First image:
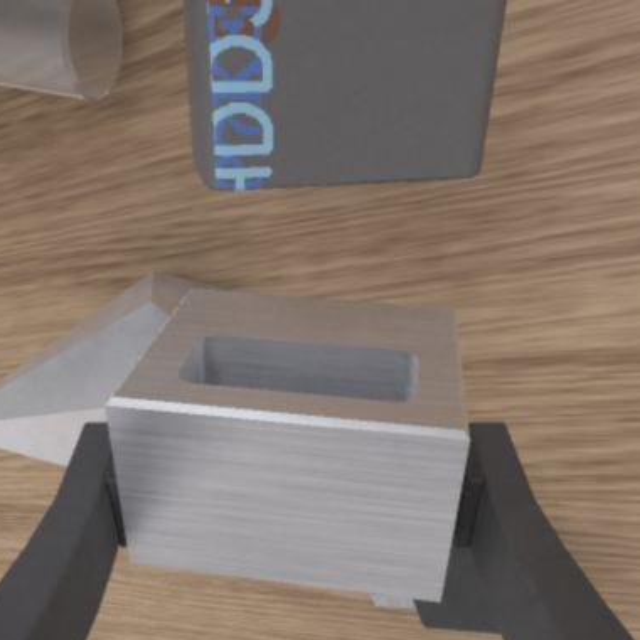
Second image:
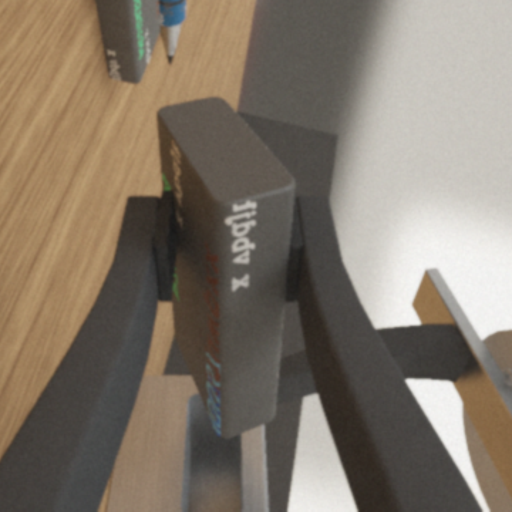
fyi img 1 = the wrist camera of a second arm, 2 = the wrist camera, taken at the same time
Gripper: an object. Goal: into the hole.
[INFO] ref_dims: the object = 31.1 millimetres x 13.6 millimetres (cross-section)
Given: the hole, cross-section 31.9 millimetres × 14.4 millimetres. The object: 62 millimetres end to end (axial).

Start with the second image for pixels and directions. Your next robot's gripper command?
Twist the object 23 deg clockwise, as seen from its back end. Shift the object 2.3 mm left and 3.7 mm toward the camera. Then push it straight in.

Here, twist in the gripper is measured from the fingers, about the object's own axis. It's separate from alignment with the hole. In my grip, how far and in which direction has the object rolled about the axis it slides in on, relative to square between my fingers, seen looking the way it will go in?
23° counterclockwise

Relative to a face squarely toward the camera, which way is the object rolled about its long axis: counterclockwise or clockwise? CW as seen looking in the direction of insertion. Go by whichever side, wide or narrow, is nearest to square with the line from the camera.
counterclockwise
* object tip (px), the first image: (335, 170)
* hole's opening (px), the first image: (300, 366)
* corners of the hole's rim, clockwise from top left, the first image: (201, 333), (418, 351), (417, 404), (172, 381)
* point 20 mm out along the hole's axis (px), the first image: (303, 221)
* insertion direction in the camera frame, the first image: [-0.01, 0.85, 0.53]
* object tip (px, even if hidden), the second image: (221, 371)
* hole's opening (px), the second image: (213, 450)
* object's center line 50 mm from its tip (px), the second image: (220, 199)
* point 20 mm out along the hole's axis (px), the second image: (212, 404)
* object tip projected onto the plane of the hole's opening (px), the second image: (222, 435)
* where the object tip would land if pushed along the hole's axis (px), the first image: (326, 376)

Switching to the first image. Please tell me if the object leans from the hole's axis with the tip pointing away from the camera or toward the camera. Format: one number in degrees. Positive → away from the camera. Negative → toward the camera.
0
